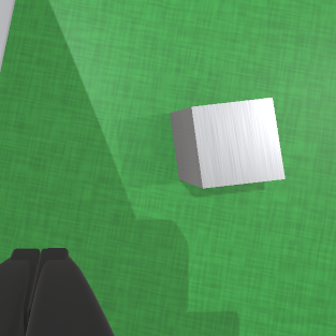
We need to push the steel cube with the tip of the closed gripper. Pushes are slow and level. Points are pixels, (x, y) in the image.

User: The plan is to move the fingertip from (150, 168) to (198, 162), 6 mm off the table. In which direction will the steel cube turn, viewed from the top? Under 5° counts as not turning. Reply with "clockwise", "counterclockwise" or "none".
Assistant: counterclockwise
